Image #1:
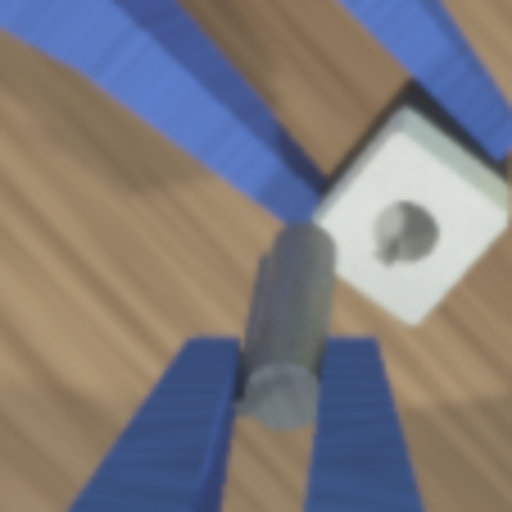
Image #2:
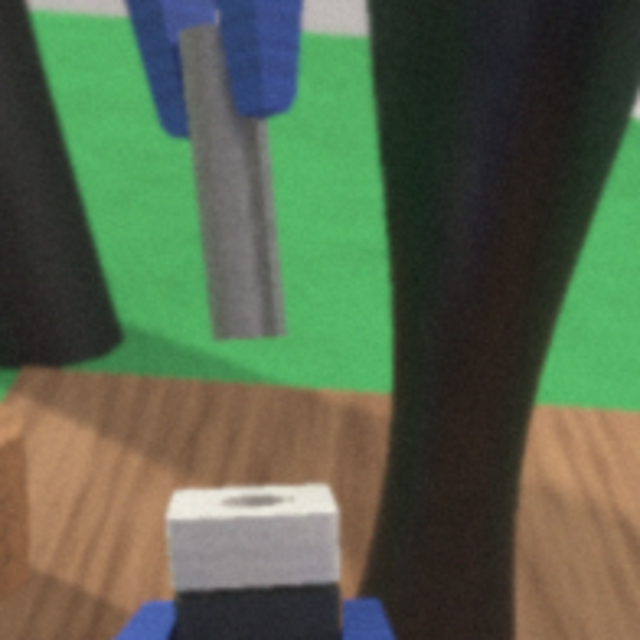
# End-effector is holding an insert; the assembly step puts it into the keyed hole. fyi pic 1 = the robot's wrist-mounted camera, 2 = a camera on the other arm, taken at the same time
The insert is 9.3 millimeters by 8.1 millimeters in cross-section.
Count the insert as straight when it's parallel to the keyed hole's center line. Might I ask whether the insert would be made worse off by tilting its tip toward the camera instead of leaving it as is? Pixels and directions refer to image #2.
Yes
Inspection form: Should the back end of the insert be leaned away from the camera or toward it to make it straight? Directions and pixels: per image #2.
The back end should be leaned 4° toward the camera.
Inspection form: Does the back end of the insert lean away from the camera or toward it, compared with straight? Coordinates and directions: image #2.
The back end leans 4° away from the camera.
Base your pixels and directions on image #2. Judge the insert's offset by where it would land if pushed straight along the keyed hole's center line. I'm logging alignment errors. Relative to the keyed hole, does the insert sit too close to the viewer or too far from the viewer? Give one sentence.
It sits too close to the viewer.
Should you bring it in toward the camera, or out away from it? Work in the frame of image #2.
Out away from it
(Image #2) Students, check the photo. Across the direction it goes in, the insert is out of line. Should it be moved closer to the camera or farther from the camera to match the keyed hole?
Farther
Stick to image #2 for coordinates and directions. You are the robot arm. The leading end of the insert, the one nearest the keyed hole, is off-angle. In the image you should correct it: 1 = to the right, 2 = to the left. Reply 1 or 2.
2
